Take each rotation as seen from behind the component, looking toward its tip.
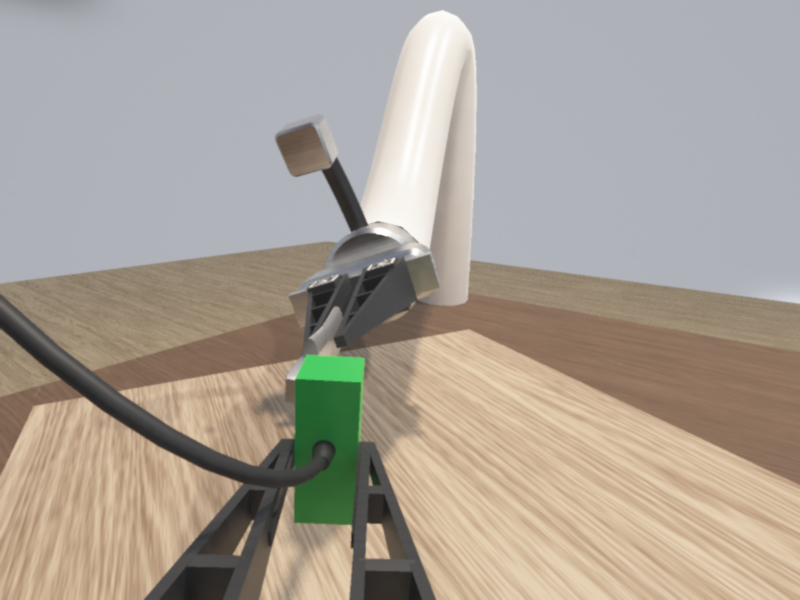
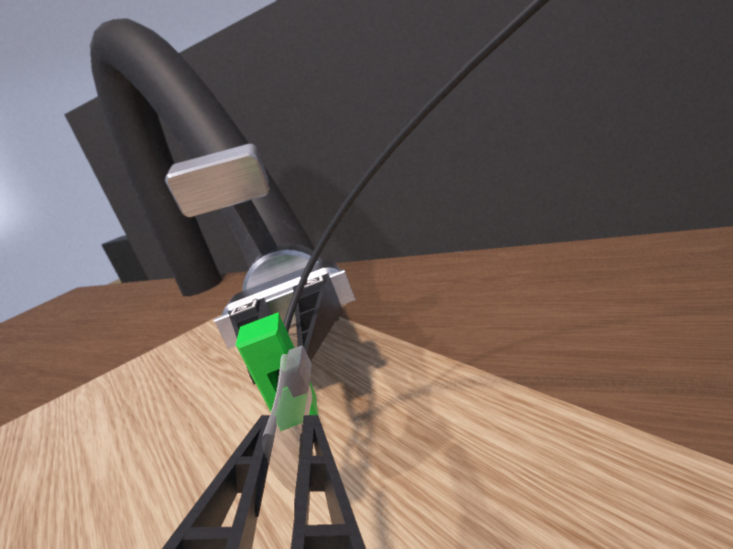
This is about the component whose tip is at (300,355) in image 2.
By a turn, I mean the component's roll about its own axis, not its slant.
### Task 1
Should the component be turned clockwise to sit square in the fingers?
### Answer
Yes
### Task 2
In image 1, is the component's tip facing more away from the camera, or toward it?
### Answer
Toward
